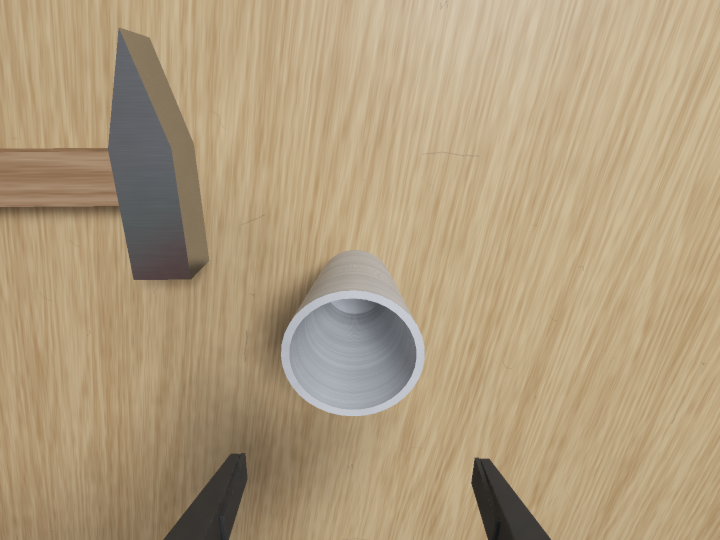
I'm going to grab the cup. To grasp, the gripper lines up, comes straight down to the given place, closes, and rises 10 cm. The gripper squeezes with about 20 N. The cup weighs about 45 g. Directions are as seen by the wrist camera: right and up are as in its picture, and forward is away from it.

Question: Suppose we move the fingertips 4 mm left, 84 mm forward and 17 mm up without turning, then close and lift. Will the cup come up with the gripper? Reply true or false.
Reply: true
